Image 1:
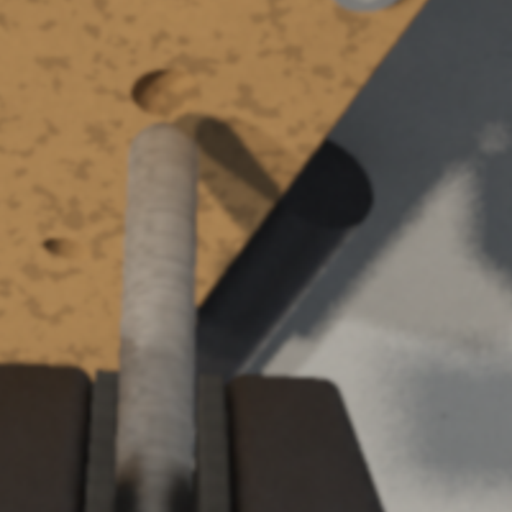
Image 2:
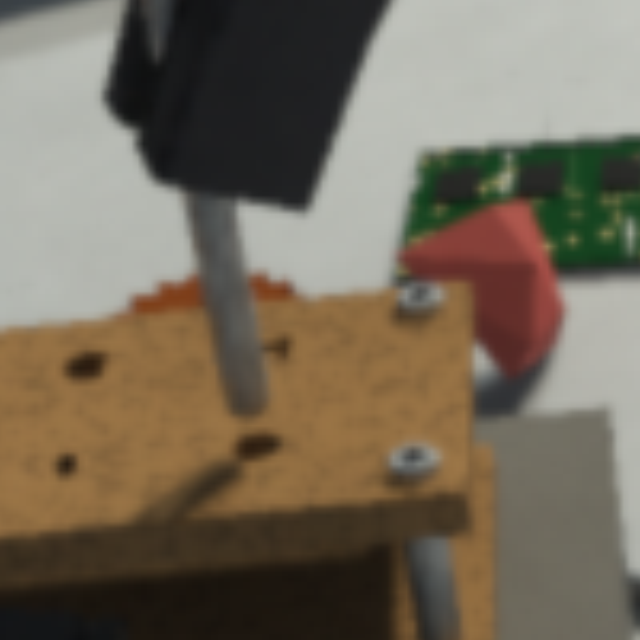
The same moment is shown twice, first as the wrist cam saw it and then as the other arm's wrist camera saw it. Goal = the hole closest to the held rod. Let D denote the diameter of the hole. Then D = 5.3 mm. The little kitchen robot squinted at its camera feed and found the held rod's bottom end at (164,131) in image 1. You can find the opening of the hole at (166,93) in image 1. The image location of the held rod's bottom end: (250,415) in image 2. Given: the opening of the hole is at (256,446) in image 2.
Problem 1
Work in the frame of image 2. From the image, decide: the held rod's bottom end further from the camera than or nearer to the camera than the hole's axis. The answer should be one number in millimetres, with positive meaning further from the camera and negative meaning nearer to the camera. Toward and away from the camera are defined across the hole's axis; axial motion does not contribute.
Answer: 0.1

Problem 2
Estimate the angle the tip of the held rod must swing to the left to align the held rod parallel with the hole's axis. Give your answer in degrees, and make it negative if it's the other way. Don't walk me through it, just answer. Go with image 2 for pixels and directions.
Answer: 0

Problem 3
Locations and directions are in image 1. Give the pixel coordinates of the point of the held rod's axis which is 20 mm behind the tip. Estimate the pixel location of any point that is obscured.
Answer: (157,352)

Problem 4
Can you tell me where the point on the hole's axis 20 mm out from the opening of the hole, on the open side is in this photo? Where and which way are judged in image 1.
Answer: (159,308)

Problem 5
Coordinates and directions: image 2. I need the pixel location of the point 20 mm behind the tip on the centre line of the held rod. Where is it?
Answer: (218,248)

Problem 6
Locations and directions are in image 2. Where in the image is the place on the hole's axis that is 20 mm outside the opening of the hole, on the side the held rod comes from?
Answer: (224,281)

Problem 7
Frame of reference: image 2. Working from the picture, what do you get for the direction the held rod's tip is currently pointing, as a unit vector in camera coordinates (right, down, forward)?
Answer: [0.12, 0.80, 0.59]

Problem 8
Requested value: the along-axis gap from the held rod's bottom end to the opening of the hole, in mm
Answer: 3.8 mm

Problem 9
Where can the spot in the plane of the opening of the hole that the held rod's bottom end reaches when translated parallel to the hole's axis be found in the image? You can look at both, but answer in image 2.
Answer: (256,445)

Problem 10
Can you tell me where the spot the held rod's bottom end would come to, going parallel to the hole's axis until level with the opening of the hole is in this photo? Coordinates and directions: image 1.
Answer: (165,92)
